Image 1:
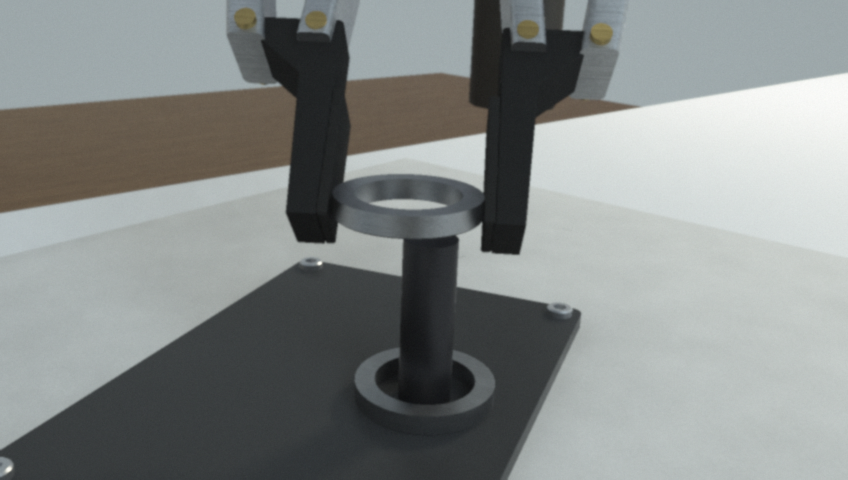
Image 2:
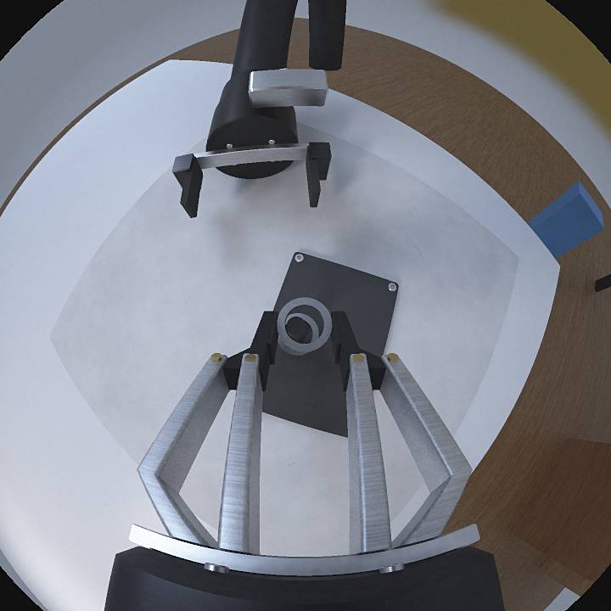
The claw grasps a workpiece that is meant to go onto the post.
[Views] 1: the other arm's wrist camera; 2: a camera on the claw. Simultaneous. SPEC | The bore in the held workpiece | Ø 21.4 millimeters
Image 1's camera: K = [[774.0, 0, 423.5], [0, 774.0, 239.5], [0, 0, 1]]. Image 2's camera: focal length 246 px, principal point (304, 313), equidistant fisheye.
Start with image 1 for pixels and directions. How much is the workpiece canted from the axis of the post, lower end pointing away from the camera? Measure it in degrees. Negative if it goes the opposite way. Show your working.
Lower end at (408, 214)
10 mm back along its center line: (409, 165)
If it were straight, that would be at (409, 165)
The difference has a component of 0.0 px closer to the camera
At about 1.25 px/mm, that's 0.0 / 1.25 = 0.0 mm
Its top leans asin(0.0 / 10) = 0° that way
Answer: 0

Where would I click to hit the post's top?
(431, 238)

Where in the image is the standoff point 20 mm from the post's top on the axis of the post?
(435, 139)

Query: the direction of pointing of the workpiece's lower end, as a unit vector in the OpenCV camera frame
[-0.04, 0.94, 0.33]

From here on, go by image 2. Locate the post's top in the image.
(296, 326)

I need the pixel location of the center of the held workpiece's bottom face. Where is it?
(304, 325)

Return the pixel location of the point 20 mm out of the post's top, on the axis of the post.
(294, 318)

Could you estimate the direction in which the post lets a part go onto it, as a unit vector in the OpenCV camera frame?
[0.00, 0.22, 0.97]

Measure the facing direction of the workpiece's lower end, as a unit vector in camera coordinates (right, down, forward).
[0.00, 0.22, 0.97]

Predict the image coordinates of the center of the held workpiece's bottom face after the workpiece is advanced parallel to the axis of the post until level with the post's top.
(304, 326)

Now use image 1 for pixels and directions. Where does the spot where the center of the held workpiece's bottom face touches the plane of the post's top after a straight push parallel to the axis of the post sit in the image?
(407, 236)
